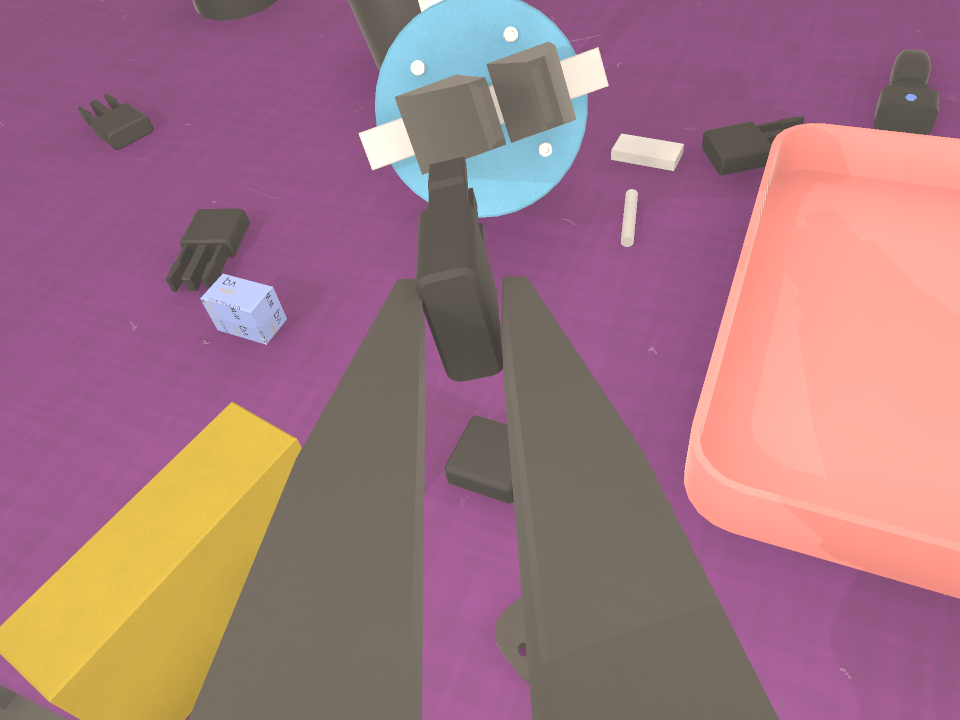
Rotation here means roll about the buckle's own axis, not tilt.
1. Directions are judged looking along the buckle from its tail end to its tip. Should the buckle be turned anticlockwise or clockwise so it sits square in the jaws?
clockwise
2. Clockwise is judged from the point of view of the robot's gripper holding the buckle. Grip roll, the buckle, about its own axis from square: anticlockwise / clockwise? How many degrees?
anticlockwise, 14 deg
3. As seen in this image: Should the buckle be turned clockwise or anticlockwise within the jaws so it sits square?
clockwise
